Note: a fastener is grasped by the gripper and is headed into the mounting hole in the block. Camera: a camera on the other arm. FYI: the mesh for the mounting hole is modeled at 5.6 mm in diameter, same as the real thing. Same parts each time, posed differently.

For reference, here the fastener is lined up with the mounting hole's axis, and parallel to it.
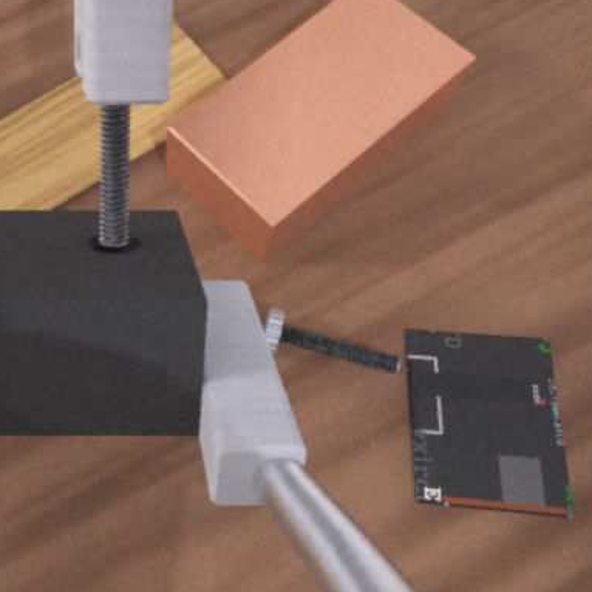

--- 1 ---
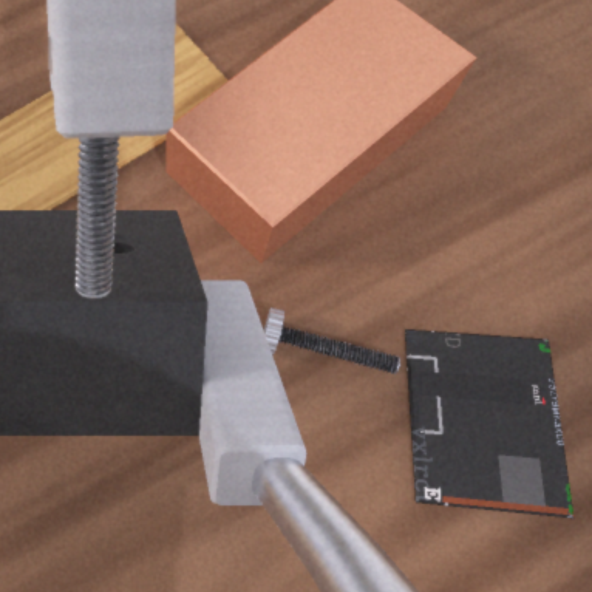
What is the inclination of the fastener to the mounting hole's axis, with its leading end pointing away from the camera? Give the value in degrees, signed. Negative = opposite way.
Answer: +9.2

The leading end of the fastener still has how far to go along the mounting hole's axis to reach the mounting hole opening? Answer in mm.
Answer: 2.3 mm

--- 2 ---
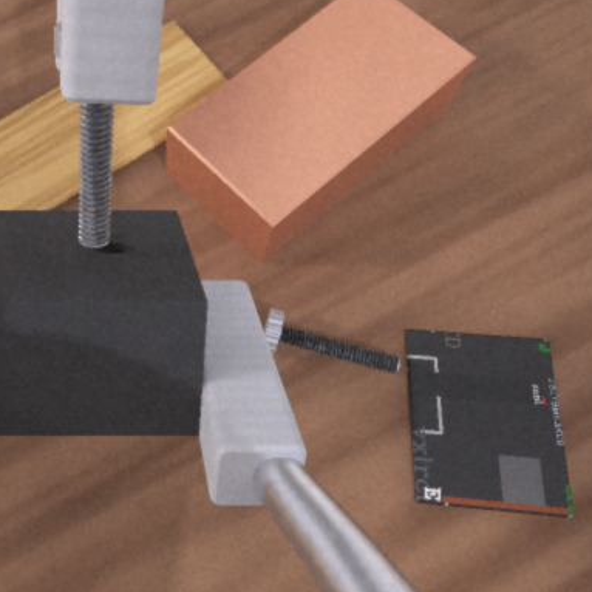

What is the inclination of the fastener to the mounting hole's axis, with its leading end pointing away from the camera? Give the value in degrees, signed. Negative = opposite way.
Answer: +10.3

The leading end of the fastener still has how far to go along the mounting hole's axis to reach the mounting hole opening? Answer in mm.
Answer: 2.3 mm

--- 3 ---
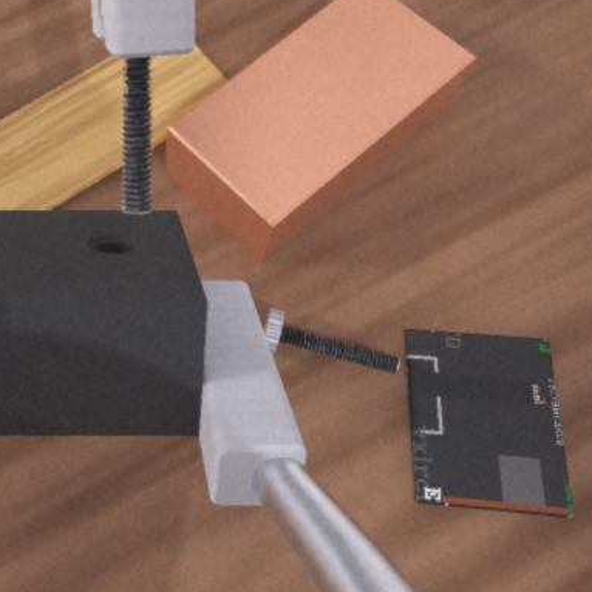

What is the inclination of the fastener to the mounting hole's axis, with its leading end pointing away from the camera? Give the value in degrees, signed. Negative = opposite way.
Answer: -5.5

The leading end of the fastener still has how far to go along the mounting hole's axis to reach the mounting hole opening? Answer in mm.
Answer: 5.2 mm

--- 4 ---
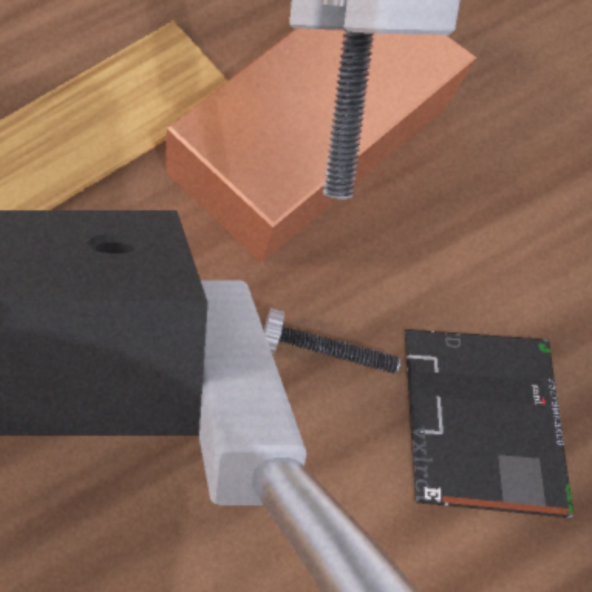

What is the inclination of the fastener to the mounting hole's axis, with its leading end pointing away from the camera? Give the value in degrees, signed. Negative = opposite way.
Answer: 0.0

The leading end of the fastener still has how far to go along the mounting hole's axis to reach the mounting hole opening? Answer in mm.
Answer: 6.4 mm

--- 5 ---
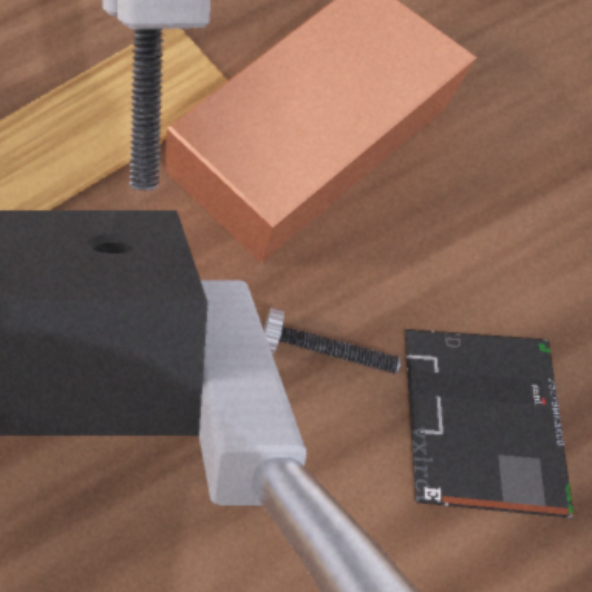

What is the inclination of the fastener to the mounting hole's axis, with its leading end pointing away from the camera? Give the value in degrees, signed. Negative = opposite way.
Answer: 0.0

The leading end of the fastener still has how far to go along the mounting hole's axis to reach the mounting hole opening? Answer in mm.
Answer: 7.9 mm

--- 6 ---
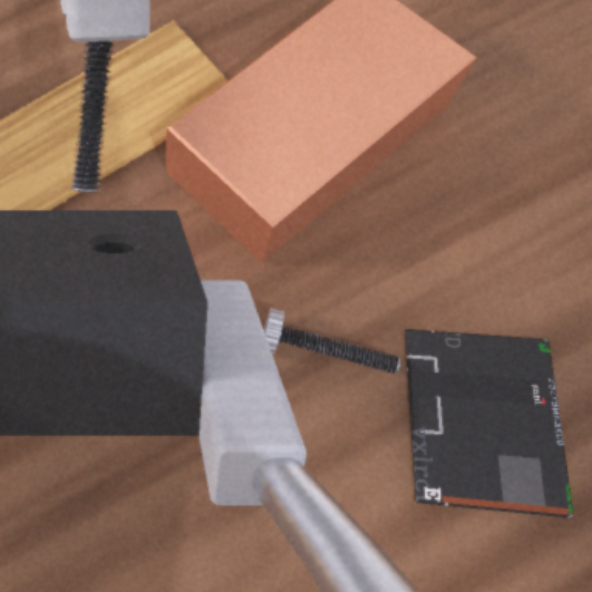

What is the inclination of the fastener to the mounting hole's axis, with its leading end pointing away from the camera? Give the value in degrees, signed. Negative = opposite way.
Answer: -10.5

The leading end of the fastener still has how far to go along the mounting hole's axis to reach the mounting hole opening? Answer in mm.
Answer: 7.6 mm

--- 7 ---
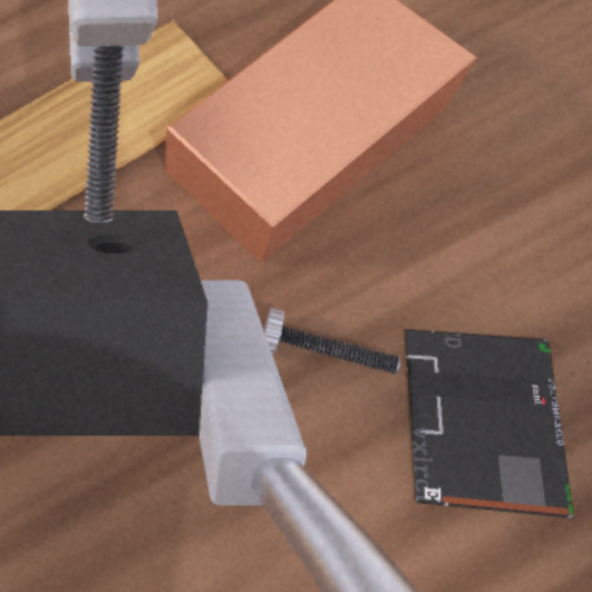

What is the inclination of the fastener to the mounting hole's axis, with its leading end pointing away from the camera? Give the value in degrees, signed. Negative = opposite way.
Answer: +0.1

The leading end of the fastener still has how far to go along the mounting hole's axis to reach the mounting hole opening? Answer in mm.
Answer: 3.0 mm
